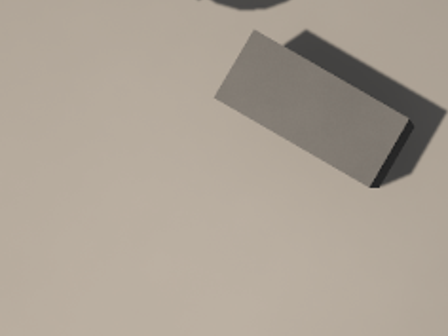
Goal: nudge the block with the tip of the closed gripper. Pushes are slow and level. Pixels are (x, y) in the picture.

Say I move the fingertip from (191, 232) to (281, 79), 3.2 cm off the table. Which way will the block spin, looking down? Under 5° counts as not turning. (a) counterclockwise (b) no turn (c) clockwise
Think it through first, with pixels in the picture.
In the picture, it goes mostly up.
The center of mass is at (320, 113). Projected to the push's height, it's at (315, 110).
The push's line passes left of the center of mass.
Pushing up, left of the center of mass, turns it clockwise.
Answer: c
